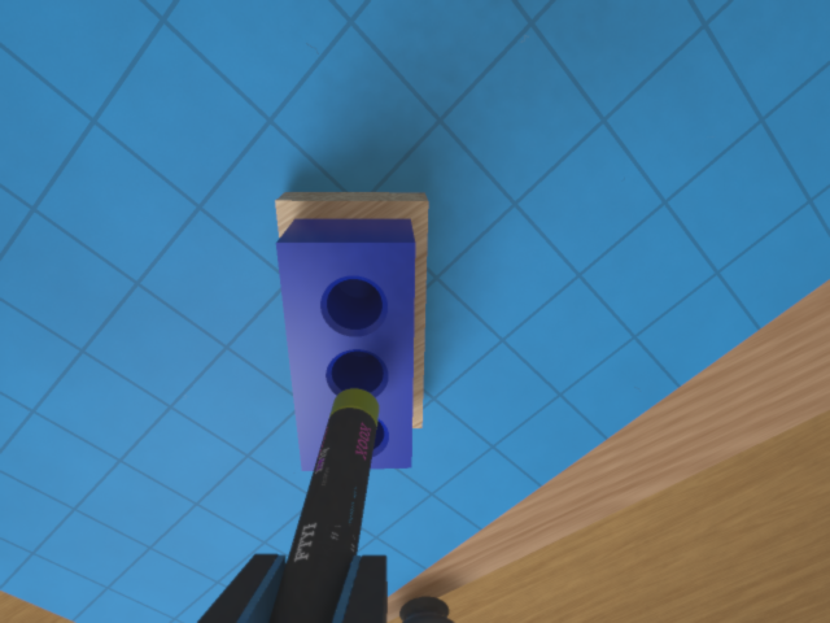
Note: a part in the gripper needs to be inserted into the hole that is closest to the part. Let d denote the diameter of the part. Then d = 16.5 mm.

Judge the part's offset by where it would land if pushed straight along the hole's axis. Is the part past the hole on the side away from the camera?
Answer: Yes
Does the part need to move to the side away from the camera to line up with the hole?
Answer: No
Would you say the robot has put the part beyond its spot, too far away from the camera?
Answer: Yes
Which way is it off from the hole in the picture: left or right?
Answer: Right
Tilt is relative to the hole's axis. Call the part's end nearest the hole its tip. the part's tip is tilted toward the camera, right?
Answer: yes
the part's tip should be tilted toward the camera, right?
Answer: no
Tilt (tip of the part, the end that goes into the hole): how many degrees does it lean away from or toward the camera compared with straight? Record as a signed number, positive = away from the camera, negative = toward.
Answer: -4°
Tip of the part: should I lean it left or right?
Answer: Left.
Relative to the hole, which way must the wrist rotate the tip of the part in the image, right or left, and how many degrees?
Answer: Left, 5 degrees
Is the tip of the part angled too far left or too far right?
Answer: Too far right
